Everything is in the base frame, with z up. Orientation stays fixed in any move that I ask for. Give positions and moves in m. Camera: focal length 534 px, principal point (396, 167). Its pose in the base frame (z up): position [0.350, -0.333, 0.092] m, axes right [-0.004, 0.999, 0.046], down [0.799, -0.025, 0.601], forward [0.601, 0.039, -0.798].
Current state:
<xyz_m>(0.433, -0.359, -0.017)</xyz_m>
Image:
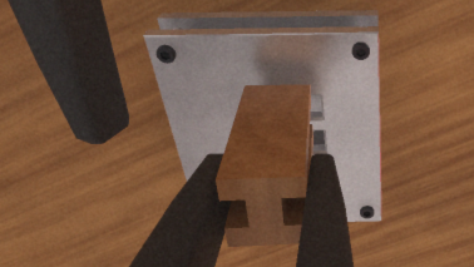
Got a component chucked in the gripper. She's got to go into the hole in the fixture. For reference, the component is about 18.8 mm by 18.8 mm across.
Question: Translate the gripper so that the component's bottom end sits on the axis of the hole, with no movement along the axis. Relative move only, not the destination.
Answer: (0.010, 0.001, 0.000)

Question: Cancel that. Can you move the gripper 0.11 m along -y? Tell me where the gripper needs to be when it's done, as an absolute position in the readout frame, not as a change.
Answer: (0.433, -0.469, -0.017)
